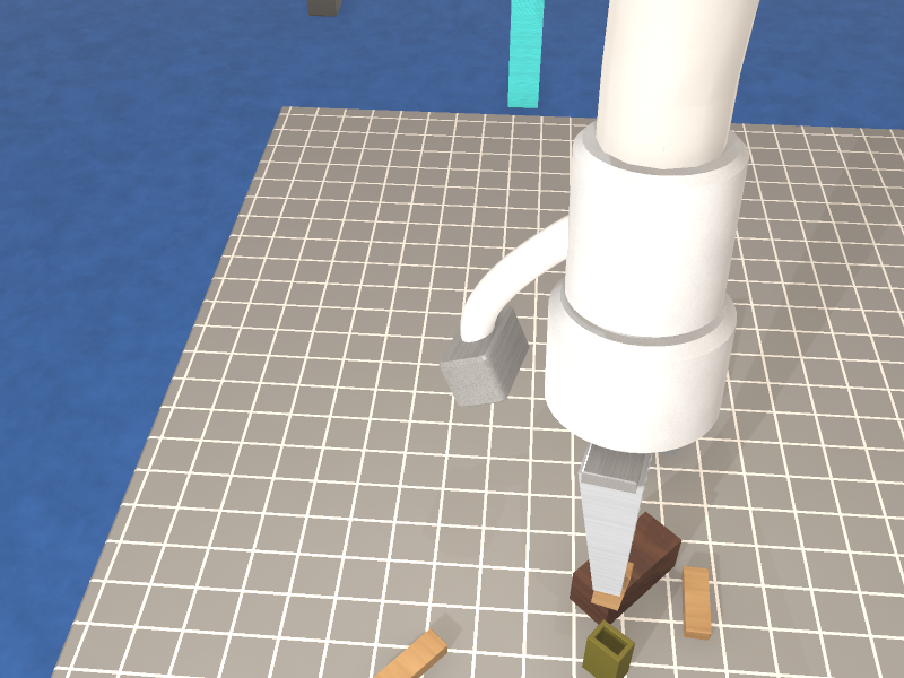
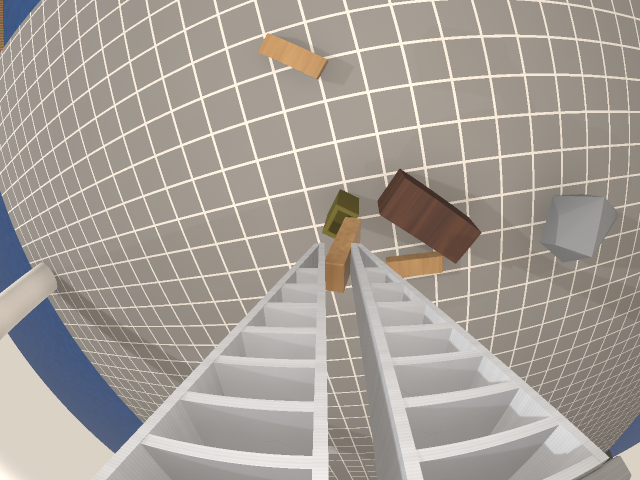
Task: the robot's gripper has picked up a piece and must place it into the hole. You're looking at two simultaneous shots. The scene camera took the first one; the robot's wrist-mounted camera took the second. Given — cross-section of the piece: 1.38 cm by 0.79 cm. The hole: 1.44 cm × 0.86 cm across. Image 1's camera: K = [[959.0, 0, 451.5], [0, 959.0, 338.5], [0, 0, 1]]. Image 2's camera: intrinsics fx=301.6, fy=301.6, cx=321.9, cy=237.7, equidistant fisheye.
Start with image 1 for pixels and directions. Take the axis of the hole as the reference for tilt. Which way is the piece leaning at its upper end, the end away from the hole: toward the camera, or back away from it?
Toward the camera
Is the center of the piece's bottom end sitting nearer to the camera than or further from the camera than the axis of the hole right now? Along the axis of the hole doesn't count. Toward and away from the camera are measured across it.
further
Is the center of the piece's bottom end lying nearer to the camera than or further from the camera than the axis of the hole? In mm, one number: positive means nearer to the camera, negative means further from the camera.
-8.1
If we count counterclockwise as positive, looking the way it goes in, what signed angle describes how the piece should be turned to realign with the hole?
-24°
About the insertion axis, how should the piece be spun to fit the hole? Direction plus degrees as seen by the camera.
CW 24°
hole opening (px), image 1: (611, 640)
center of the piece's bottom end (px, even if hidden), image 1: (605, 599)
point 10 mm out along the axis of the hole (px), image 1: (613, 630)
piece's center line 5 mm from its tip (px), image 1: (607, 595)
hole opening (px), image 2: (339, 224)
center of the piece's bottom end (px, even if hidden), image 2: (353, 229)
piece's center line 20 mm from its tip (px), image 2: (344, 250)
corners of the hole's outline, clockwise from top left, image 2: (338, 210), (352, 217), (341, 237), (328, 231)
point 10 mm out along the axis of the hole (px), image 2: (338, 231)
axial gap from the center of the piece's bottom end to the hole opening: 22.8 mm
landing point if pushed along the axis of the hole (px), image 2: (354, 213)
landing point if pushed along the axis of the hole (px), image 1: (601, 622)
